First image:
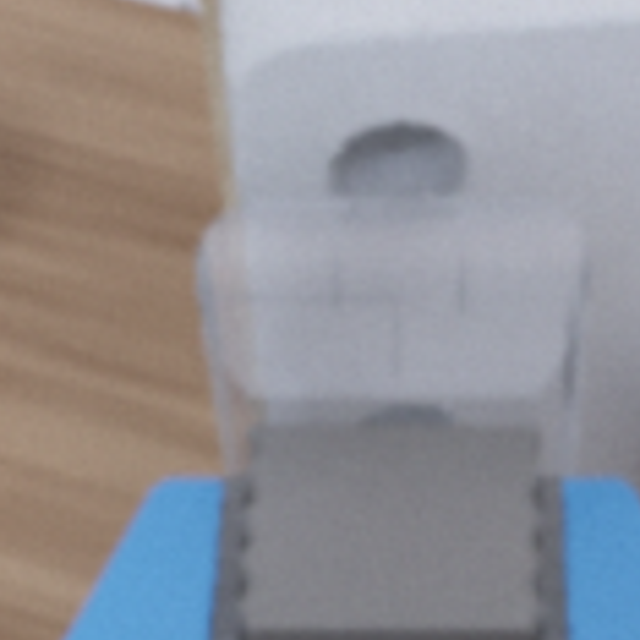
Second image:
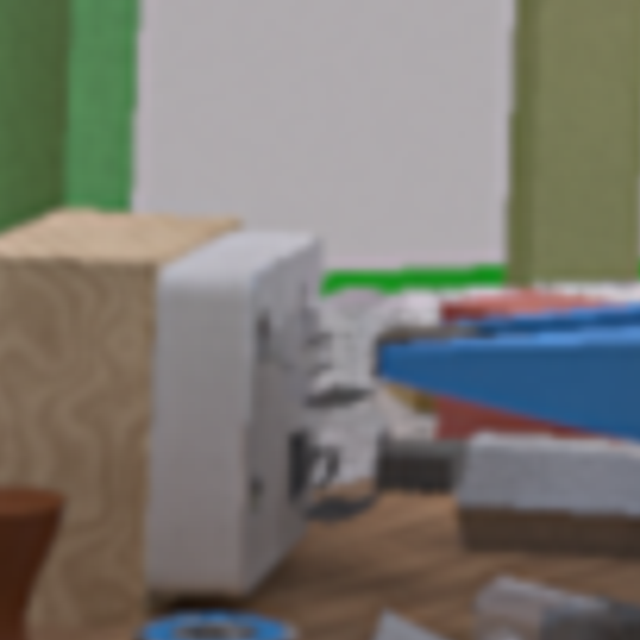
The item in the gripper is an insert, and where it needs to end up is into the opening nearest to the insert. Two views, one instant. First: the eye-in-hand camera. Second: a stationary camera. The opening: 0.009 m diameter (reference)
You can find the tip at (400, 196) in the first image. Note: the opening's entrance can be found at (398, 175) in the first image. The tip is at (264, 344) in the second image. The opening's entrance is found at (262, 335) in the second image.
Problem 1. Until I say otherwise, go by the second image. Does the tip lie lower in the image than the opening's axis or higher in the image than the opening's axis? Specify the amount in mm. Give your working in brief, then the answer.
Tip at (264, 344), opening at (262, 335)
Gap along the axis ≈ 0.4 mm
Pushed straight in, it lands at (262, 344)
Its miss has a component of 9.0 px down in the image
Scale that way ≈ 5.59 px/mm
Offset = 9.0 / 5.59 = 1.6 mm
So: 1.6 mm lower
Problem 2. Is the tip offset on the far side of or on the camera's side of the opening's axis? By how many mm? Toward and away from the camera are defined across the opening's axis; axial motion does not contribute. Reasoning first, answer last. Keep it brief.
The second image: tip at (264, 344), opening at (262, 335)
The first image: tip at (400, 196), opening at (398, 175)
Let g be the gap along the axis, d the offset away from the second image's camera, and s the offset downward in the second image
s ≈ 1.6 mm
In the second image it looks 0.4 mm out along the axis: 0.98 g + 0.21 d = 0.4
In the first image it looks 0.0 mm across the axis (right is positive): 0.98 d - 0.22 s = 0.0
Solving: g = 0.3 mm, d = 0.4 mm
So: 0.4 mm to the far side
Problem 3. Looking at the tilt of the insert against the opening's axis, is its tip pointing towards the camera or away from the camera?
away
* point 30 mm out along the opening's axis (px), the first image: (442, 537)
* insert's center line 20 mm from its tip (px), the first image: (395, 427)
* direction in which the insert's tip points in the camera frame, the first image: [0.00, -0.84, 0.55]
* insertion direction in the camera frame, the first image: [-0.10, -0.84, 0.54]
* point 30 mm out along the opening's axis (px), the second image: (426, 341)
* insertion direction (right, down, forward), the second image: [-1.00, -0.03, 0.03]
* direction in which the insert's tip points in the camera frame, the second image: [-0.99, -0.02, 0.13]
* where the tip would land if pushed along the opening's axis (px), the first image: (400, 192)
